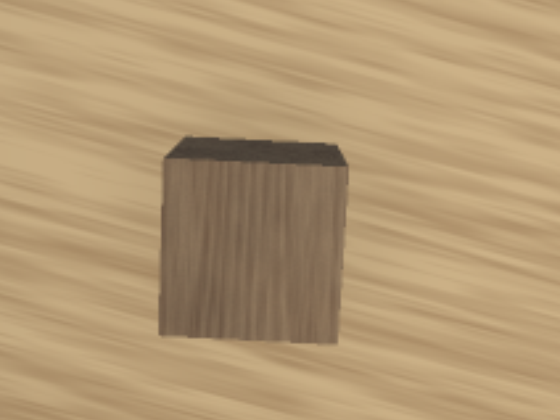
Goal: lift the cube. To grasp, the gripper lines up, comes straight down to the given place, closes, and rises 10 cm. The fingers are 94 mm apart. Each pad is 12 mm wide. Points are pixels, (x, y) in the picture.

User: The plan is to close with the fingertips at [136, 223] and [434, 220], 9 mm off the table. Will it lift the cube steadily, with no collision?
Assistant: Yes
